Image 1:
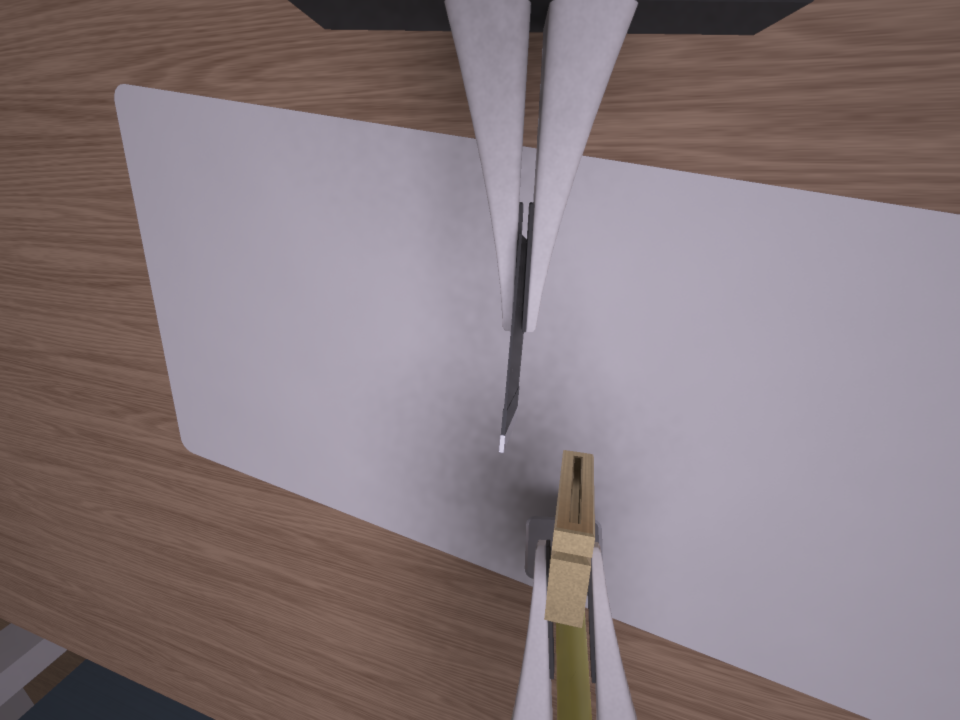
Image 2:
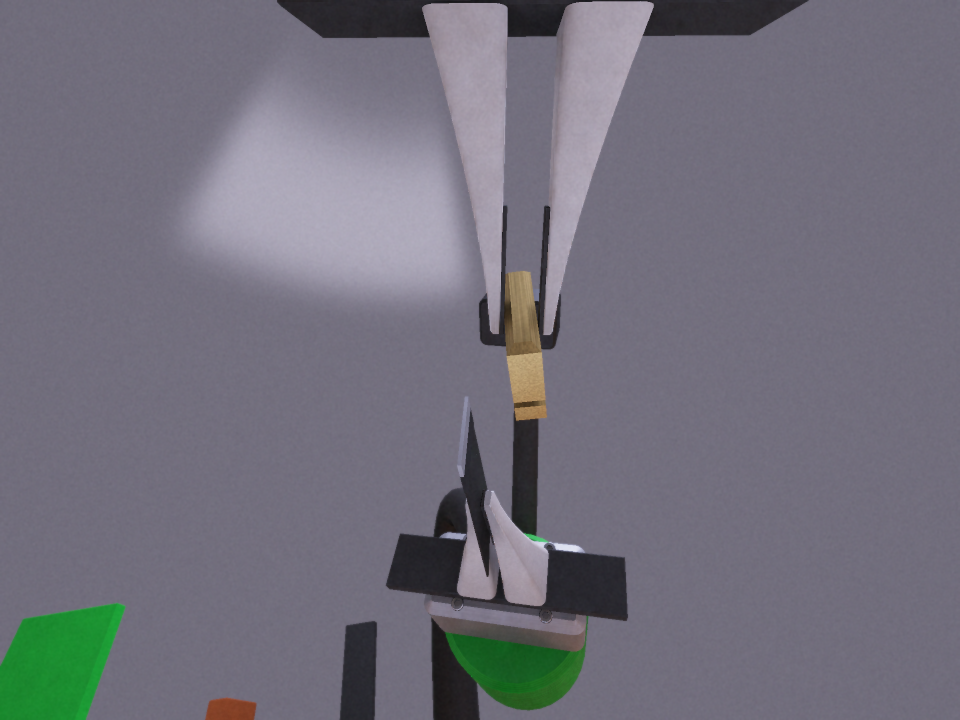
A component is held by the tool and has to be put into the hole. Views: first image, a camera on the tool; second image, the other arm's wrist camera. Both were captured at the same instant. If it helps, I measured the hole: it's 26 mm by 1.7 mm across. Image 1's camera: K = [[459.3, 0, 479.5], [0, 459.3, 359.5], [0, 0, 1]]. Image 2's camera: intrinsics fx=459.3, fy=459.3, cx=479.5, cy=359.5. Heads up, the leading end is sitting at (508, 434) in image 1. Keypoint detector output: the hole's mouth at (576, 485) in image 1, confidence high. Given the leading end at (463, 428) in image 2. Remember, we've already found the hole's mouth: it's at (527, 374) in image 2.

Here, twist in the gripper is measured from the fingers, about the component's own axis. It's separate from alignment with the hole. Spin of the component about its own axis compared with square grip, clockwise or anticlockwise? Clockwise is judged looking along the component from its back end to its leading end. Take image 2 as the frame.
Clockwise
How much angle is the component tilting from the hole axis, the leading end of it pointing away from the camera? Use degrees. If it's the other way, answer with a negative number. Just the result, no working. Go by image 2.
8
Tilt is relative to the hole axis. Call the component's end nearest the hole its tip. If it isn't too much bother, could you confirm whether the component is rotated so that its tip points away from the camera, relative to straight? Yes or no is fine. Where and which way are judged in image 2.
Yes
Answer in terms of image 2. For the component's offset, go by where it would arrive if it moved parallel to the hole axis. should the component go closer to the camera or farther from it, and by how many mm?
farther from the camera, 12.1 mm
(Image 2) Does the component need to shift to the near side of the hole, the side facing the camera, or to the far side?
far
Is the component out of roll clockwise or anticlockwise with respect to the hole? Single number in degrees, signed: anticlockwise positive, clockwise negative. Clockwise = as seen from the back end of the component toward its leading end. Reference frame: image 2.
1
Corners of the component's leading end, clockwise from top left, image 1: (512, 420), (516, 420), (503, 452), (499, 451)
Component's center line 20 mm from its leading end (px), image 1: (515, 357)
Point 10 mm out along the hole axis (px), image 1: (581, 444)
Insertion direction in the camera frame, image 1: [-0.04, 0.95, 0.30]
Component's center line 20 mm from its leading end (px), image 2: (475, 479)
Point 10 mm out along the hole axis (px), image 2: (529, 399)
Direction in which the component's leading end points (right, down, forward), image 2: [-0.15, -0.81, -0.57]
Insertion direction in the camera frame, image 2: [-0.15, -0.73, -0.67]
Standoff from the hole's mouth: 2.7 mm
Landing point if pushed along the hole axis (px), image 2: (461, 421)
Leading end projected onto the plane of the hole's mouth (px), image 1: (507, 444)
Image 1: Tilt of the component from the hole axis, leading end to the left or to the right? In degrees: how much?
Left, 1°
